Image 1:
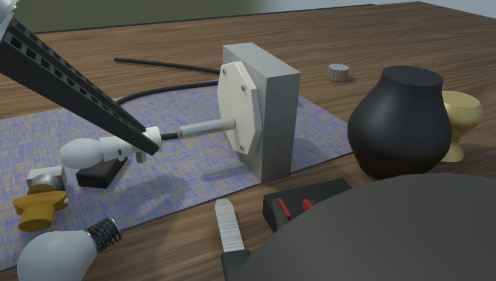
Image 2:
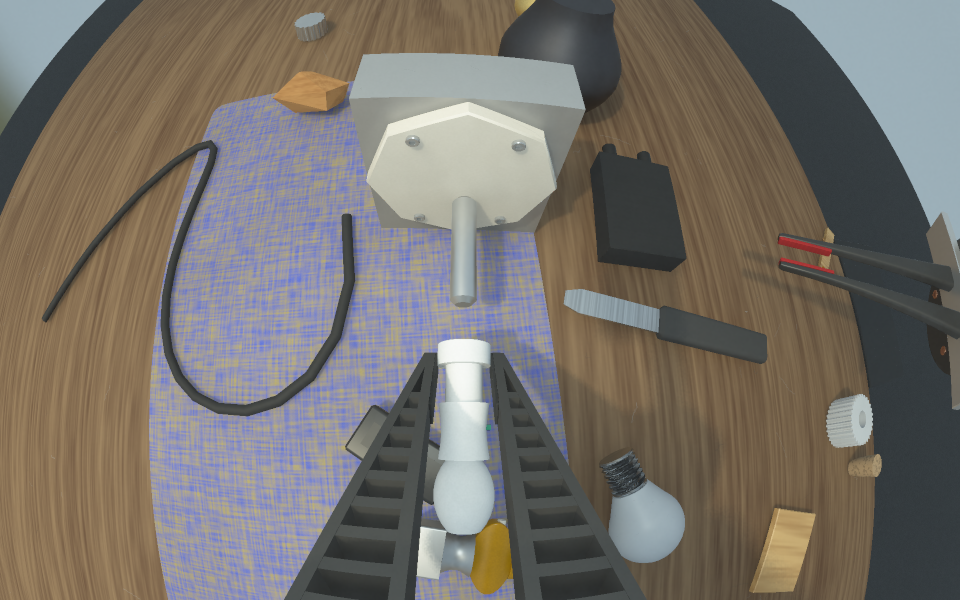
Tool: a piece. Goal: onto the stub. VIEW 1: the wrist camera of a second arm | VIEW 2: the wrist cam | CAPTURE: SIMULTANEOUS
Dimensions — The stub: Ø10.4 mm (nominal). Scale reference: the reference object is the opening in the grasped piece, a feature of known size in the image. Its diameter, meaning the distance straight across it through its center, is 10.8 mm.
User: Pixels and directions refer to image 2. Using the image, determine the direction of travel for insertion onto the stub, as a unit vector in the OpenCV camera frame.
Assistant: [0.00, -0.94, 0.34]
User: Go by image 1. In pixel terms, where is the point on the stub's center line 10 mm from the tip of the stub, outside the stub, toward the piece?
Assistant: (165,135)
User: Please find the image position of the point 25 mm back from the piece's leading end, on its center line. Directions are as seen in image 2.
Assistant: (463,412)
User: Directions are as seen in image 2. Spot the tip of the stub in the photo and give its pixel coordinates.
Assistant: (463,304)
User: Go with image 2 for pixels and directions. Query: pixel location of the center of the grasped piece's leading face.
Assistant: (464,344)
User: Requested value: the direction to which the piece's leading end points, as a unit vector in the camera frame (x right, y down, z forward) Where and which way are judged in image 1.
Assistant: [0.91, -0.20, 0.36]
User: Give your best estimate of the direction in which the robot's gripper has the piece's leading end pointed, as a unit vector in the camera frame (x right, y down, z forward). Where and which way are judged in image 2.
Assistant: [0.00, -0.94, 0.34]
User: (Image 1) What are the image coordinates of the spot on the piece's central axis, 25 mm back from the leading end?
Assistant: (125,145)
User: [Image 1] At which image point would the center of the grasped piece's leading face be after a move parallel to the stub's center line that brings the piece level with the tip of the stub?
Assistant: (178,135)
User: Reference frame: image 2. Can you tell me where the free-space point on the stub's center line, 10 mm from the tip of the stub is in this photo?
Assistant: (463,330)
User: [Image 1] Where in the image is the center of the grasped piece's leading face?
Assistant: (159,138)
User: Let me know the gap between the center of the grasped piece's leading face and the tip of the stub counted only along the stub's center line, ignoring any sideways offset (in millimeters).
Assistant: 15.2 mm
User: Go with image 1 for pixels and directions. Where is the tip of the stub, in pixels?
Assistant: (178,133)
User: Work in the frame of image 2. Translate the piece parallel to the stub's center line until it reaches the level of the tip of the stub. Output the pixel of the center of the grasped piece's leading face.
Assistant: (464,306)
